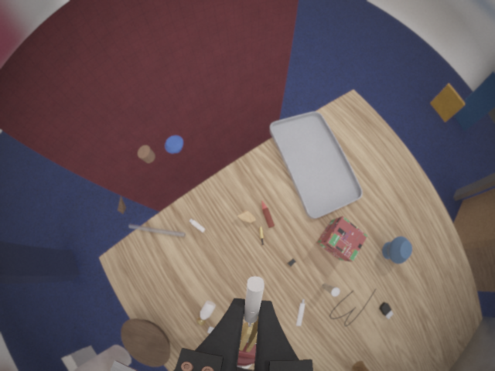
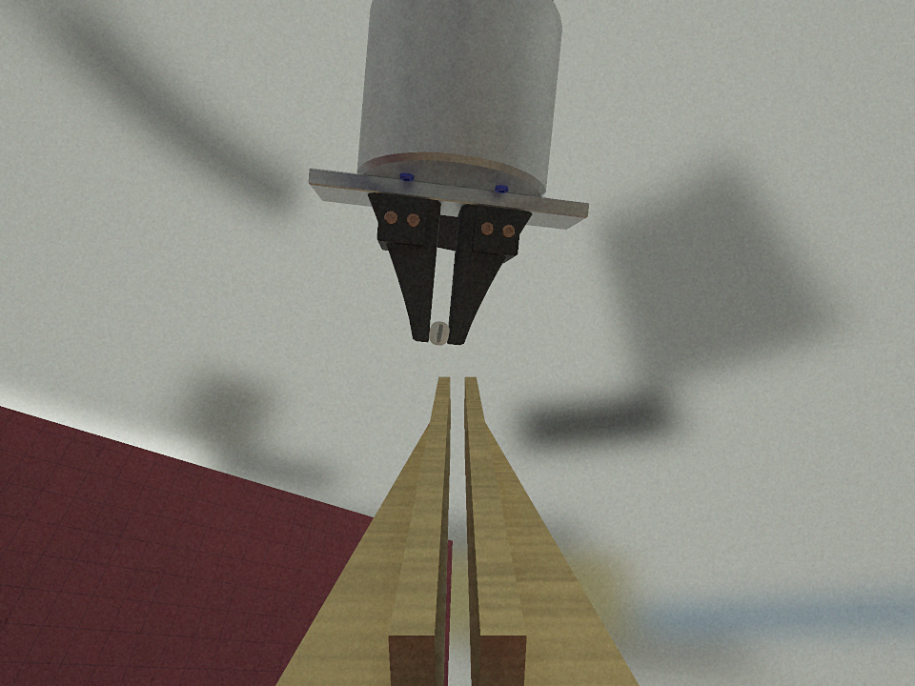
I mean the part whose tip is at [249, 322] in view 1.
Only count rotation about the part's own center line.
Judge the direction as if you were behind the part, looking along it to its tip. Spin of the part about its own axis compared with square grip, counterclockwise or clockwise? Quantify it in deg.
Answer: counterclockwise, 5 degrees
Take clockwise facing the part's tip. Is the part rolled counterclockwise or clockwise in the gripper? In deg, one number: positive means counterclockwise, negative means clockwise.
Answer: -5
